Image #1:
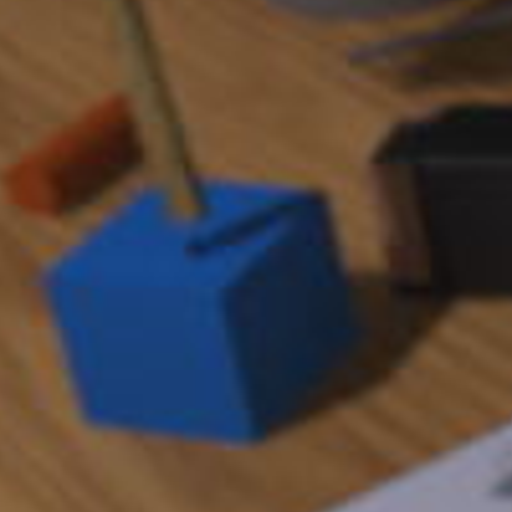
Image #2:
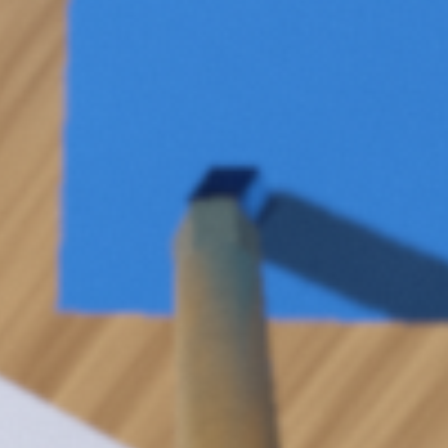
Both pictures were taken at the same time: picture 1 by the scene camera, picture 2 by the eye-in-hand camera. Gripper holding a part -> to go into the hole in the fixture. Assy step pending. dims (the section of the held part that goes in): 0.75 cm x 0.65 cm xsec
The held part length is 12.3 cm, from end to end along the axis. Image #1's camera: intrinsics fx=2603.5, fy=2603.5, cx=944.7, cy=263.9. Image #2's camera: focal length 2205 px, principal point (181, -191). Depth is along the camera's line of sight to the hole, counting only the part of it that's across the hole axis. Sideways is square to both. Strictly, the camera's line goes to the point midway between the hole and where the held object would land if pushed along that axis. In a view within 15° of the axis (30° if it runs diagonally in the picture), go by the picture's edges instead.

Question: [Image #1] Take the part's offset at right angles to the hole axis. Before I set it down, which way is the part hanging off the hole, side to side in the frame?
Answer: Left
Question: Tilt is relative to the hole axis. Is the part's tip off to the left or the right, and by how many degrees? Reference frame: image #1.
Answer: The right, 4°
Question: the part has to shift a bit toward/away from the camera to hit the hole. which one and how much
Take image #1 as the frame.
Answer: away, 1.0 mm
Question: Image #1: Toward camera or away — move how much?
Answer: 1.0 mm away from the camera.
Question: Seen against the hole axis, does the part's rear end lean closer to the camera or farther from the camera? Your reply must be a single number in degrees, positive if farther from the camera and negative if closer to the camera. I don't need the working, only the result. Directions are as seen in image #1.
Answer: +2
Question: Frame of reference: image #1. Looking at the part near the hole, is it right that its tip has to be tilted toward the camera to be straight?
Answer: No
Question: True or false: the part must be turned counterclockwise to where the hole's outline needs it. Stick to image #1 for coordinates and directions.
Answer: False
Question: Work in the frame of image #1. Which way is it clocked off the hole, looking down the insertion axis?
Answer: Counterclockwise
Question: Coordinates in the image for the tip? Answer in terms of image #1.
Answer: (189, 218)
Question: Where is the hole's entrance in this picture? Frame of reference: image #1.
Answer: (206, 246)
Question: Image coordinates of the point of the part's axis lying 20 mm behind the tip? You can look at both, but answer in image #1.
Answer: (158, 122)
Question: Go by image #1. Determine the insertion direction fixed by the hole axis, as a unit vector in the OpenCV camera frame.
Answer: [0.08, 0.87, 0.49]
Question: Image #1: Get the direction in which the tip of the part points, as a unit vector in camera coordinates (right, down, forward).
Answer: [0.15, 0.87, 0.48]
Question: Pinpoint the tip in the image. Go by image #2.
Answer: (215, 232)
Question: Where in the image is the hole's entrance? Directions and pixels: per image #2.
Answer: (232, 201)
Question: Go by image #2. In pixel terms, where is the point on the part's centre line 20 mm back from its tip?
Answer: (222, 343)
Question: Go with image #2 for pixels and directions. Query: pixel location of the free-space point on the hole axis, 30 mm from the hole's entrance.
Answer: (247, 392)
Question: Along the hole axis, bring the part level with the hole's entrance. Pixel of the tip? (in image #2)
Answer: (213, 193)
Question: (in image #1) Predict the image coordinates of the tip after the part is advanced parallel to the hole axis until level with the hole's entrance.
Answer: (198, 250)
